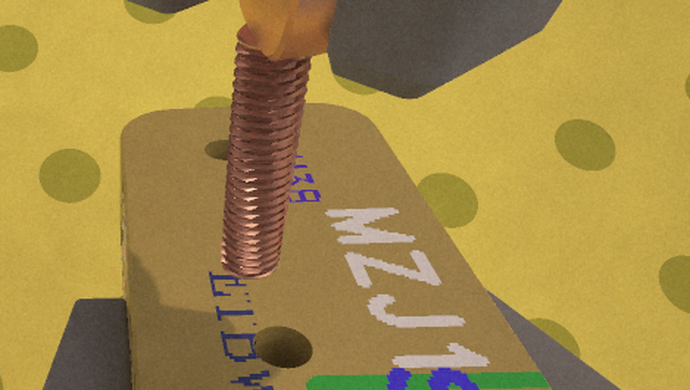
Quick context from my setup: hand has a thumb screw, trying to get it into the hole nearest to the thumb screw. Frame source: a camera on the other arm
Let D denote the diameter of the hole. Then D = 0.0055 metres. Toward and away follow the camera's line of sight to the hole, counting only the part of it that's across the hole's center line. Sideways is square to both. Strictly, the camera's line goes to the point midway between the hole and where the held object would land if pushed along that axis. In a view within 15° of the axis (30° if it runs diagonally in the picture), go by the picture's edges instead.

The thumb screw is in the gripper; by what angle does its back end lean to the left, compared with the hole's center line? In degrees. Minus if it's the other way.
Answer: 4

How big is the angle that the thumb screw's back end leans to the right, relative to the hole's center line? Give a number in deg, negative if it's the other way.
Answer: -4

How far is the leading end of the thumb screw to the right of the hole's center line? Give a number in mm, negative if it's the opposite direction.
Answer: -4.6

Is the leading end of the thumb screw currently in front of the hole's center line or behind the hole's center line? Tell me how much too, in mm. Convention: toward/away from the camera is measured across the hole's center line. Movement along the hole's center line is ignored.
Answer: Behind, 0.1 mm

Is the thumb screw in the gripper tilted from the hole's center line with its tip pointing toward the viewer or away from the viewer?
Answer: Away

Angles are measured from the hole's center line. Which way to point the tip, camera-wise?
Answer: Toward the camera.

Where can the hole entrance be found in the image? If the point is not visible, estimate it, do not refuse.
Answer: [282, 346]

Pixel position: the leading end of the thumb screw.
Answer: [249, 262]

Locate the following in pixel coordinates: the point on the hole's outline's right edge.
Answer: [312, 353]

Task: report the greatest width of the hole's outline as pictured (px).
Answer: 61 px

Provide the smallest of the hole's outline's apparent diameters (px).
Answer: 41 px

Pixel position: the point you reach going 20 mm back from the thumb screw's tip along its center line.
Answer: [277, 15]

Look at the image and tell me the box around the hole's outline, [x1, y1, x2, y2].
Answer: [252, 326, 312, 368]

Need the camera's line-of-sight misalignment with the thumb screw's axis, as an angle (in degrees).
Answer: 50°

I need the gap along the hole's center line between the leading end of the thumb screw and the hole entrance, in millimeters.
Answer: 9.1 mm

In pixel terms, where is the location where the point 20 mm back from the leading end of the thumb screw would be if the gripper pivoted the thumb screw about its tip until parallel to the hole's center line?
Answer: [300, 11]

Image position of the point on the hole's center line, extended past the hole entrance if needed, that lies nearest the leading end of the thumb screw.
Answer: [303, 273]

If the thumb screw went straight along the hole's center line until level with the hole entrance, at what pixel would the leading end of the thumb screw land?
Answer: [234, 335]
